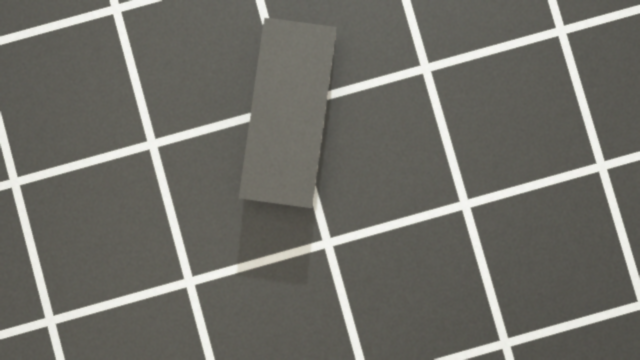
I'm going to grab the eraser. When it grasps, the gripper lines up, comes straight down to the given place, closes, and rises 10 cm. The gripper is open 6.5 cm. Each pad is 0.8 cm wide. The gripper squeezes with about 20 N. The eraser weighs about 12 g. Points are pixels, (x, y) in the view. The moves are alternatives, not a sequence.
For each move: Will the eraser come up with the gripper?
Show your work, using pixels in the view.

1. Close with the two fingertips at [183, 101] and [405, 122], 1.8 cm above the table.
Way in: clear.
Between the pads: nothing. They close 0.6 cm short of it.
Answer: No.

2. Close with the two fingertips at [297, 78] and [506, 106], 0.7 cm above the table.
Way in: a finger hits the eraser at [299, 62].
Answer: No.
